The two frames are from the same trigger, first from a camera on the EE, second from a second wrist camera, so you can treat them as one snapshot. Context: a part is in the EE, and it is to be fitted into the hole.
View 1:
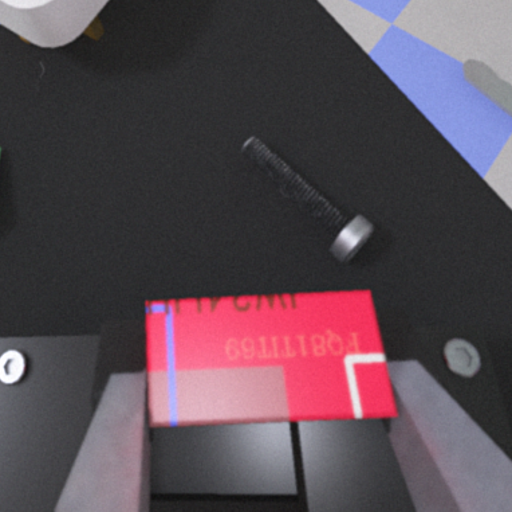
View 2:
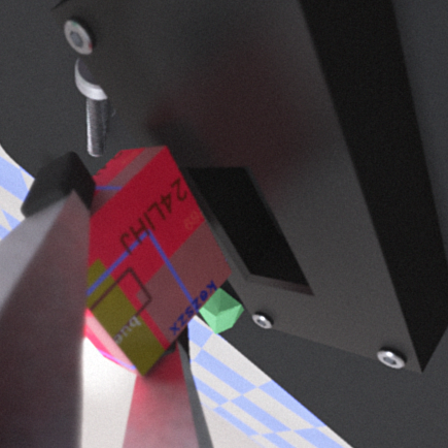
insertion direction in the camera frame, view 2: [0.59, -0.78, 0.24]
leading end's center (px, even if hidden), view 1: (249, 372)
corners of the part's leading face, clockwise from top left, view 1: (160, 332), (328, 324), (345, 416), (163, 423)
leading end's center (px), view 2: (179, 211)
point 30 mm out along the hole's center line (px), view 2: (173, 337)
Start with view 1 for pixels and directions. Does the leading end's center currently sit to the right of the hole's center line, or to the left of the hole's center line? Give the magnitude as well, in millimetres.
11.5 mm right
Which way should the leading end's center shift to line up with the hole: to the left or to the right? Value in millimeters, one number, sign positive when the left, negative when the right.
11.5
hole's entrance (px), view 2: (247, 234)
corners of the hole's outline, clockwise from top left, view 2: (181, 172), (246, 172), (307, 291), (247, 278)
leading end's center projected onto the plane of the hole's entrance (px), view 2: (192, 195)
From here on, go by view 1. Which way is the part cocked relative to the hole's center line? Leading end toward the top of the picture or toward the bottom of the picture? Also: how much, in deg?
1° down
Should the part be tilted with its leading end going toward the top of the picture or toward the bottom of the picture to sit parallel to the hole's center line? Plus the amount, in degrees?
1° up
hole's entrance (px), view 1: (194, 439)
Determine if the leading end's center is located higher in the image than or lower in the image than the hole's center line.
higher
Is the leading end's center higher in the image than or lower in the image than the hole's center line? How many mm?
10.4 mm higher
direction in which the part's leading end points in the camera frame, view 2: [0.64, -0.71, 0.29]
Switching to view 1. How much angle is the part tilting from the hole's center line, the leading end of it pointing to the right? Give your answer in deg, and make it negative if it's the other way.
-6
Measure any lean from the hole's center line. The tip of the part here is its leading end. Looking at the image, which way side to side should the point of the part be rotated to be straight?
Right
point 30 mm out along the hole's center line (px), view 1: (172, 444)
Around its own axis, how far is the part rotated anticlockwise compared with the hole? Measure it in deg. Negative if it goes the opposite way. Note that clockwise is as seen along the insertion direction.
2
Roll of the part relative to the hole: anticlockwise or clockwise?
anticlockwise
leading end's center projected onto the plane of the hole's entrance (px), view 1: (250, 374)
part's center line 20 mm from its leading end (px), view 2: (122, 271)
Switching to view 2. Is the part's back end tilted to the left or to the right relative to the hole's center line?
left
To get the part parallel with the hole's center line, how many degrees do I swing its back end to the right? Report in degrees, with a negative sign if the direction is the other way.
5
